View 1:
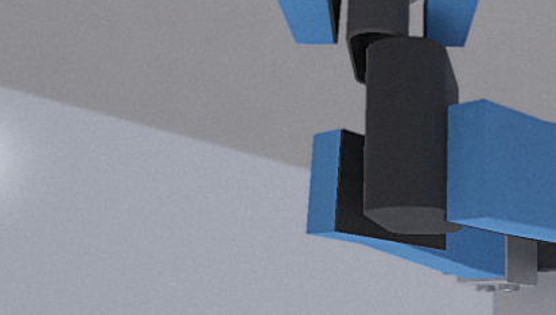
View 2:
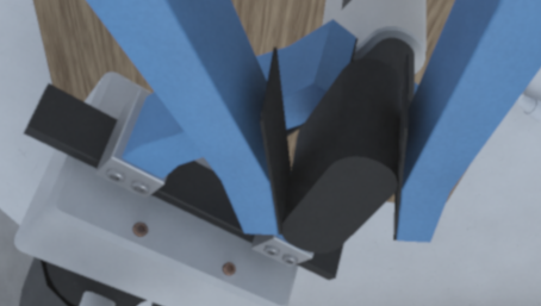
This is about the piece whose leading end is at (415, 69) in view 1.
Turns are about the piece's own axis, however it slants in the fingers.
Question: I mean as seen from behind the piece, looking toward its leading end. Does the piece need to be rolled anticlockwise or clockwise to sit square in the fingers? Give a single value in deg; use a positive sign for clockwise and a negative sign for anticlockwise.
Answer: -30
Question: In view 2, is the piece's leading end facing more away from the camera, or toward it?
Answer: away
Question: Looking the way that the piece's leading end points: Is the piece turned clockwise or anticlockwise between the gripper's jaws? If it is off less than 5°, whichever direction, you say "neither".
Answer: clockwise
